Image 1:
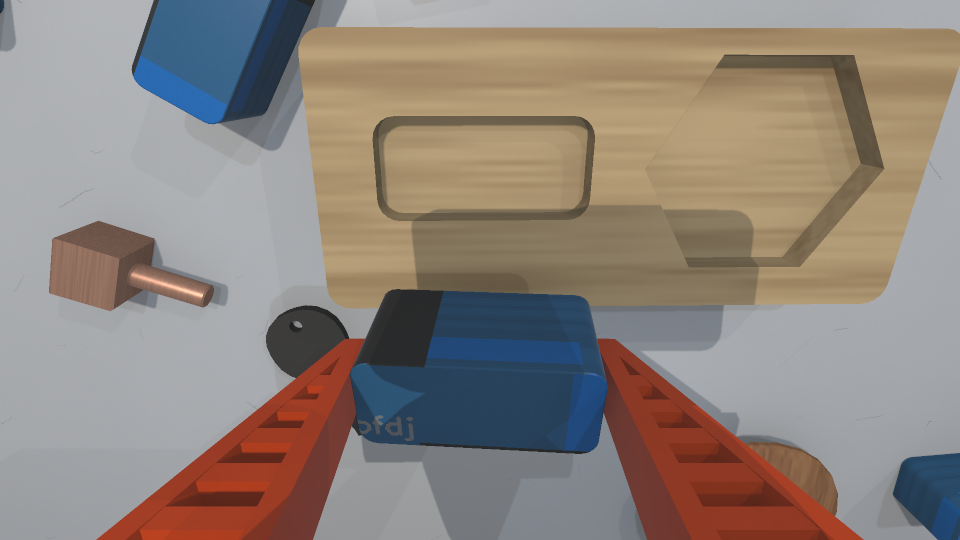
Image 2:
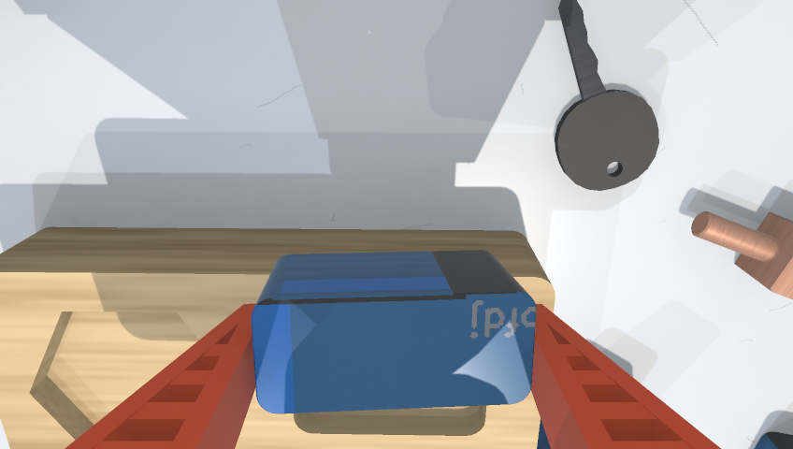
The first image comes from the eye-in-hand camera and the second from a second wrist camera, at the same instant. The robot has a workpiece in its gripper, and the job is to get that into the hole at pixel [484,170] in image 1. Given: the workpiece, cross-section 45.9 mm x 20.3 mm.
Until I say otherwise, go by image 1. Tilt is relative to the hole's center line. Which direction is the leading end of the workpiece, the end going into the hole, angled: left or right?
right

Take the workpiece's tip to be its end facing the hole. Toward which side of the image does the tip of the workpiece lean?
Right

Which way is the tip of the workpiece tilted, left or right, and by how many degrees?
Right, 6 degrees

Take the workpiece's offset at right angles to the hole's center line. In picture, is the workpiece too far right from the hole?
No

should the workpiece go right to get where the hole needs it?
yes

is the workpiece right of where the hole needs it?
no

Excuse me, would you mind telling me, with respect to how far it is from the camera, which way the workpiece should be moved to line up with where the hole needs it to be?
Nearer the camera

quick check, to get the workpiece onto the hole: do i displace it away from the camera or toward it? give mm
toward the camera, 34.2 mm

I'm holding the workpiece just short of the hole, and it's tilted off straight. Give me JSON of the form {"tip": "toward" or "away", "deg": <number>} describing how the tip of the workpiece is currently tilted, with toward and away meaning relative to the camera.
{"tip": "toward", "deg": 8}
